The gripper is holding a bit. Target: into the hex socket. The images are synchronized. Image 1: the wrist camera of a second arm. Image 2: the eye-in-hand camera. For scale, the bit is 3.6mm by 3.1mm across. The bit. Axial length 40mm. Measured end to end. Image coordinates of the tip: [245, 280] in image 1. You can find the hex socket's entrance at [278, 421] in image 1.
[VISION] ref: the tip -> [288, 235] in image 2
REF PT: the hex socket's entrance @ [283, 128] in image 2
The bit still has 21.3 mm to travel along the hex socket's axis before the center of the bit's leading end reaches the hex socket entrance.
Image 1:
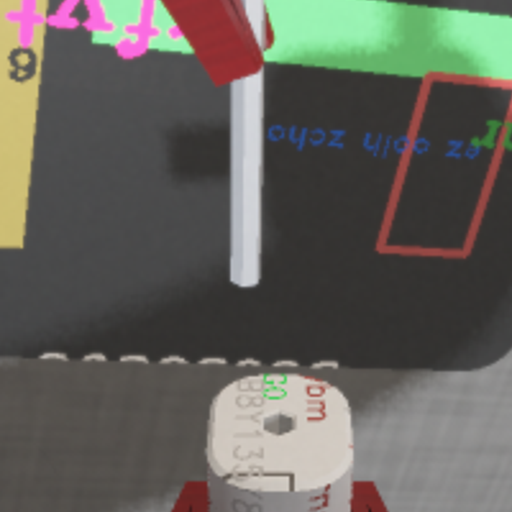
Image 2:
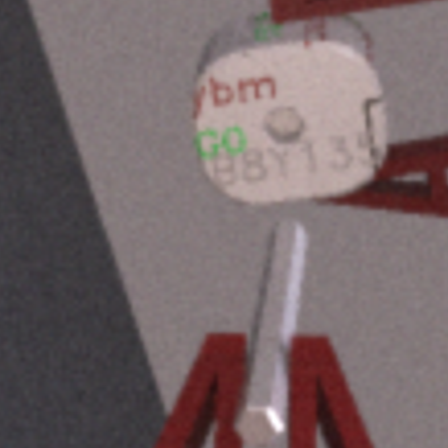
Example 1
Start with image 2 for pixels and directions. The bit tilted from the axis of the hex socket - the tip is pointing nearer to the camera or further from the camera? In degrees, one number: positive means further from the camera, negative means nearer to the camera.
+0.9
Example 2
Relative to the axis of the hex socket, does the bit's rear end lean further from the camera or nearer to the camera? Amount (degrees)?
0.9° nearer
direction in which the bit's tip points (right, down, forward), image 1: [-0.02, 0.92, 0.40]
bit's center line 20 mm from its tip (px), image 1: [247, 122]
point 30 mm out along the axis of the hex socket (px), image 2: [277, 231]
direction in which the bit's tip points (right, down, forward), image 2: [0.06, -0.12, 0.99]
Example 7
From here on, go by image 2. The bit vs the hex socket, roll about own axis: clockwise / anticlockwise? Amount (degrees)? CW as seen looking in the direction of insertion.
Hard to tell from this view: probably between 32.0° clockwise and 2.0° clockwise. A closer look or another angle would help.
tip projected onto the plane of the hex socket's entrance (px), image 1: [247, 423]
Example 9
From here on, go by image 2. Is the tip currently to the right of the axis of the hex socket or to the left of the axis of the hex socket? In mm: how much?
1 mm right
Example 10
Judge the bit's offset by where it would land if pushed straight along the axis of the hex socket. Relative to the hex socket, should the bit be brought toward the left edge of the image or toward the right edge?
It should be brought toward the left edge.
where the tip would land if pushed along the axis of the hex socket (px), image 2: [291, 161]
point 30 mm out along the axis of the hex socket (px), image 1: [278, 214]
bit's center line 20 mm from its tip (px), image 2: [275, 318]
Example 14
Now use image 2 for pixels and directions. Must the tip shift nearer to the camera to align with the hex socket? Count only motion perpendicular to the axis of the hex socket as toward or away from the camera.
yes
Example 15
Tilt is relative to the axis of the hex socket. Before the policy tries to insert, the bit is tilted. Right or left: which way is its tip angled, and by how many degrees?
Right, 2.5 degrees
